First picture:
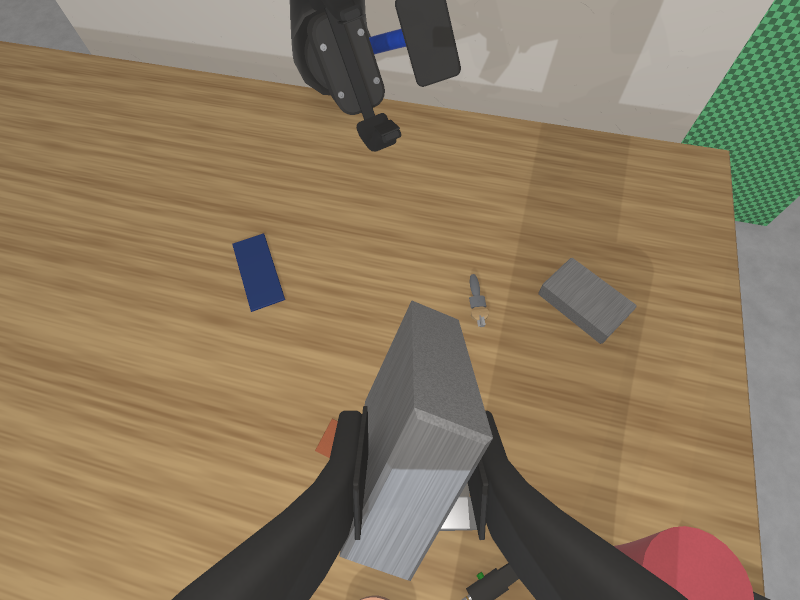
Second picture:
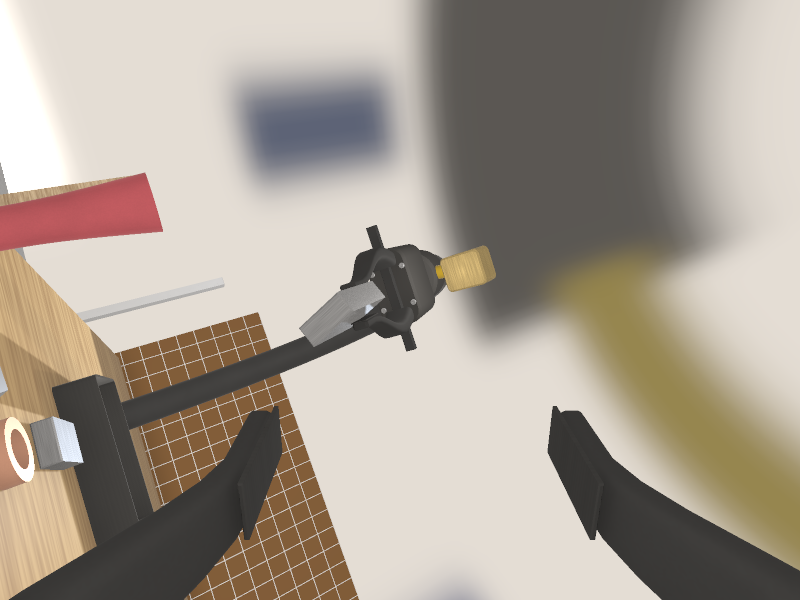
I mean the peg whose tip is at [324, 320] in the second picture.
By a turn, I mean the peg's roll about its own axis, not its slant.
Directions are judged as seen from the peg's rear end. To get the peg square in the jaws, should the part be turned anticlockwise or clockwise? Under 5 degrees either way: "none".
anticlockwise
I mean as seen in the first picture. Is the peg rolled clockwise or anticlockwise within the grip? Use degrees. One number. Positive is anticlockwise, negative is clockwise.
-23
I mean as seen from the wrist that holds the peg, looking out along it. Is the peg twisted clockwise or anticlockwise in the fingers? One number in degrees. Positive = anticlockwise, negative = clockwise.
-23
